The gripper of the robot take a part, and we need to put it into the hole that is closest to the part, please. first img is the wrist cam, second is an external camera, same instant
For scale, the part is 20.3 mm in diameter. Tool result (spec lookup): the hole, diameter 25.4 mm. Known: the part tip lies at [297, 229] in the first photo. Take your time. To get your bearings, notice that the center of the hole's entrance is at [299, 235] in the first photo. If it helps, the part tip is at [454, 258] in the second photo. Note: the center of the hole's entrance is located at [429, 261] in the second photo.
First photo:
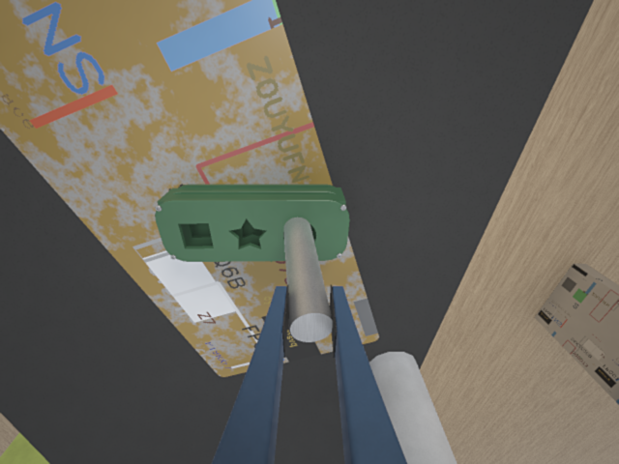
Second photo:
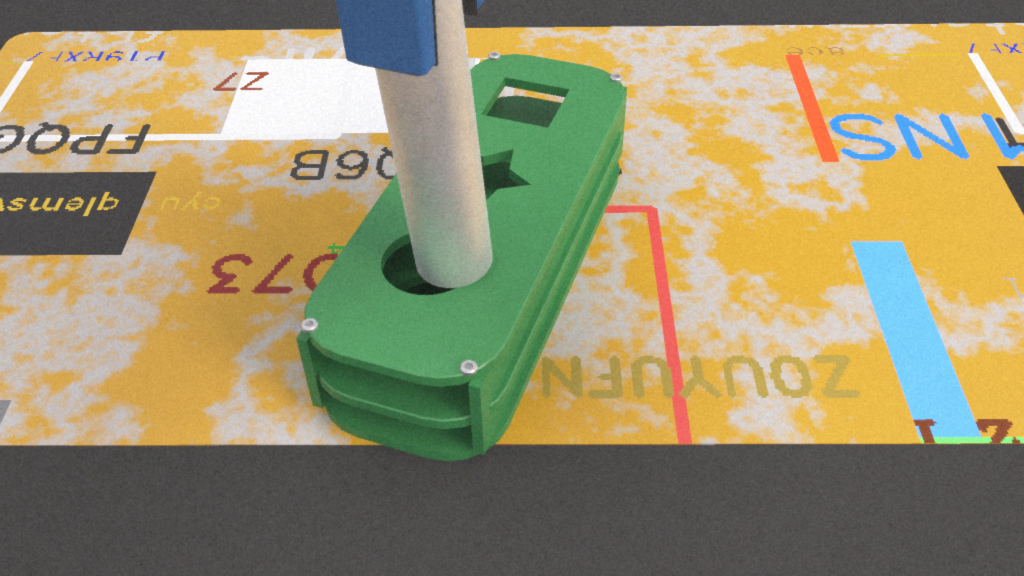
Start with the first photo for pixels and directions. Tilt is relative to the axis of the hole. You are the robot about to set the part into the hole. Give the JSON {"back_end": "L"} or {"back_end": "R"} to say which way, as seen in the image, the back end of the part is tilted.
{"back_end": "R"}
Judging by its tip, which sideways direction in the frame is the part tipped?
Left
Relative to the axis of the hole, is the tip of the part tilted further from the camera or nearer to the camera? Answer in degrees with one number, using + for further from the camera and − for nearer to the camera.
-1
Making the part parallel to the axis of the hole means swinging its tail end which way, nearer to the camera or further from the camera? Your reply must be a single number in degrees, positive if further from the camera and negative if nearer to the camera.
-1
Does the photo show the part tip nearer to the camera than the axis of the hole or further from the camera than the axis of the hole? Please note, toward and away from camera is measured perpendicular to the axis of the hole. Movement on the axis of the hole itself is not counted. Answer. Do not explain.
nearer
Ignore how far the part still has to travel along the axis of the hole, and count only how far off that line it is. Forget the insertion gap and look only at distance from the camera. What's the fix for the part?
Move it away from the camera.
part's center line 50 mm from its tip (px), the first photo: [303, 273]
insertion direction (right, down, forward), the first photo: [-0.03, -0.51, 0.86]
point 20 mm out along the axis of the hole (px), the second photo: [423, 202]
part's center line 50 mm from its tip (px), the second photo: [429, 107]
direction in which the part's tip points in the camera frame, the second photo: [0.07, 0.66, 0.75]
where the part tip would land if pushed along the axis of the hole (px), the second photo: [454, 261]
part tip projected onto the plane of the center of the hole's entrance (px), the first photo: [297, 228]
